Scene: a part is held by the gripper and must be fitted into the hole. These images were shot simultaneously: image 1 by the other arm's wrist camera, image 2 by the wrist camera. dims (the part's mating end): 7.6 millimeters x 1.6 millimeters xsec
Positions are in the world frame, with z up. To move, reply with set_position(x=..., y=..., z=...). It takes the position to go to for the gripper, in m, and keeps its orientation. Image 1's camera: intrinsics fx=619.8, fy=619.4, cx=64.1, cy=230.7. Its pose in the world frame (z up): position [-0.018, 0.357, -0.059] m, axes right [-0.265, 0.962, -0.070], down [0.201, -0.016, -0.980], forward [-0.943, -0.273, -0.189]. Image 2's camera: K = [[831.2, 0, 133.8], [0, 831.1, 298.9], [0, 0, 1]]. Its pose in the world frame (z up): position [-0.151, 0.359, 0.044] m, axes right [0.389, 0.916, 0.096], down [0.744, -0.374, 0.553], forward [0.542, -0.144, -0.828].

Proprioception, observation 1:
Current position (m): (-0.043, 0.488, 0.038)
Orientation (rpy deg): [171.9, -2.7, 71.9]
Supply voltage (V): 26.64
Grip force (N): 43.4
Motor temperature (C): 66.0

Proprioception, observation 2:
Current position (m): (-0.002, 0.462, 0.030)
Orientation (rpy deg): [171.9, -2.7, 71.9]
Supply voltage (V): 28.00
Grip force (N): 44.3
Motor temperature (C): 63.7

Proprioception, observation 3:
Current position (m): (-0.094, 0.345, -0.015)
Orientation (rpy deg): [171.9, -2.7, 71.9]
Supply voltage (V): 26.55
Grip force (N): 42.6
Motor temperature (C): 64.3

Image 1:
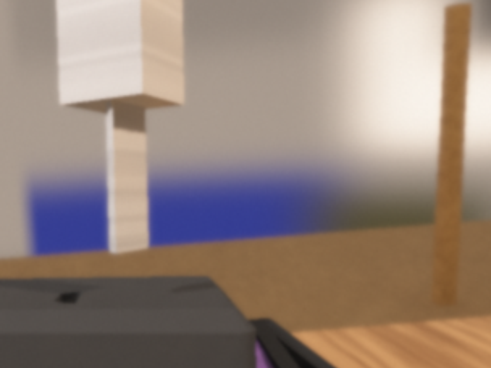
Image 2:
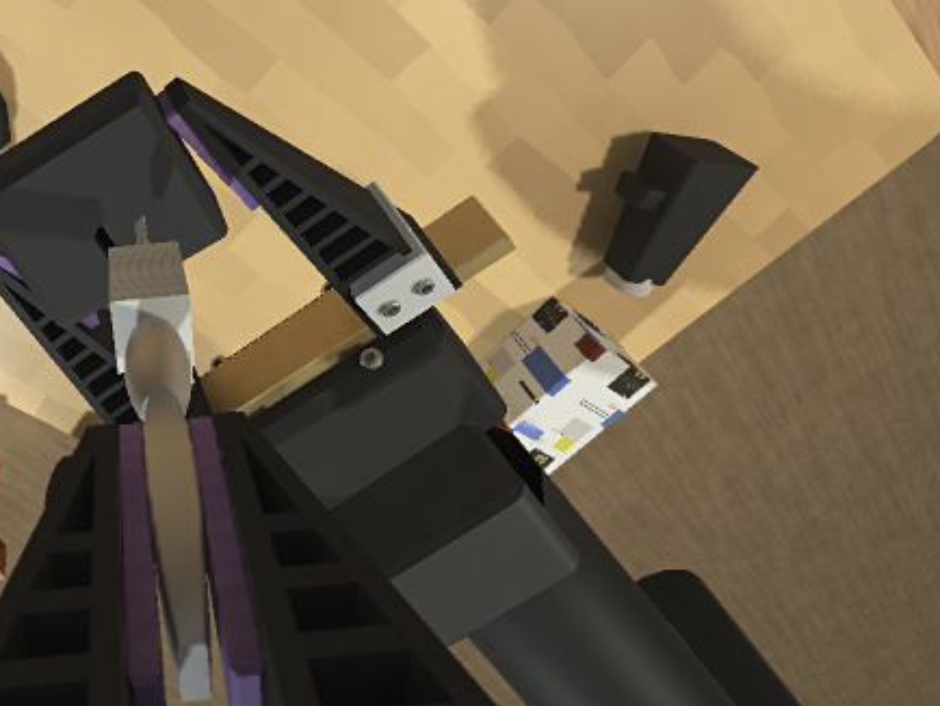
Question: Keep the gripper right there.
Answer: set_position(x=-0.094, y=0.345, z=-0.015)
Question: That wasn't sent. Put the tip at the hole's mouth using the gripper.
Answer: set_position(x=-0.091, y=0.339, z=-0.020)
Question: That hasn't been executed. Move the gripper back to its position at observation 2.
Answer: set_position(x=-0.002, y=0.462, z=0.030)
